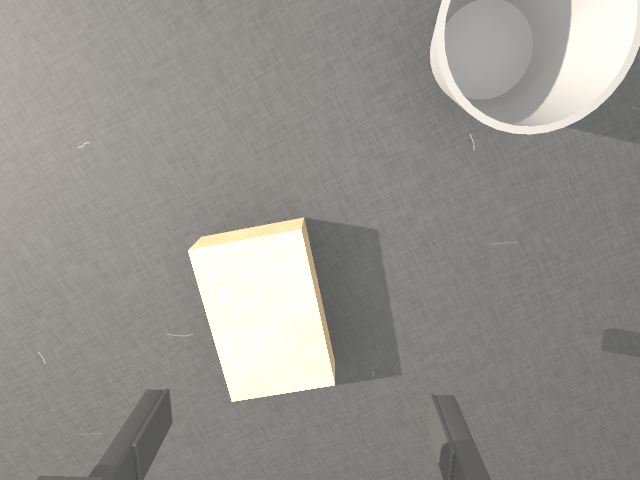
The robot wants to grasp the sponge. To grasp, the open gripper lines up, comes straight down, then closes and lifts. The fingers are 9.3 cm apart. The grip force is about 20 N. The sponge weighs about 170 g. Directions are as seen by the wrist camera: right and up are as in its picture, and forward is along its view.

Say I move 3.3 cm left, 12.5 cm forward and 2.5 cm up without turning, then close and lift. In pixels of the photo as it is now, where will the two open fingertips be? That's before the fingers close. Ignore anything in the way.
(184, 293) and (329, 296)

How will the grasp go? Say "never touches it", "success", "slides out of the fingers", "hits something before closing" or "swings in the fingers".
success

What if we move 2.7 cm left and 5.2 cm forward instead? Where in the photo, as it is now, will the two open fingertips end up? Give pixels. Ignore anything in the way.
(150, 365) and (345, 369)

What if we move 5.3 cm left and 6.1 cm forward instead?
(105, 360) and (291, 363)

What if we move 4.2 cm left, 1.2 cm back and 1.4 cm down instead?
(36, 461) and (312, 467)

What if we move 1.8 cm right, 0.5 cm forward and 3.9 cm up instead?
(224, 295) and (473, 298)

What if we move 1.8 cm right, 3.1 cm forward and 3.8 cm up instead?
(236, 291) and (453, 294)

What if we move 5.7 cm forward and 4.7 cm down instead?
(210, 457) and (399, 462)

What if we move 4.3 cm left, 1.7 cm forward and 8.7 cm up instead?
(78, 173) and (309, 175)

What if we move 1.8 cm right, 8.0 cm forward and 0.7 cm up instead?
(253, 338) and (426, 341)
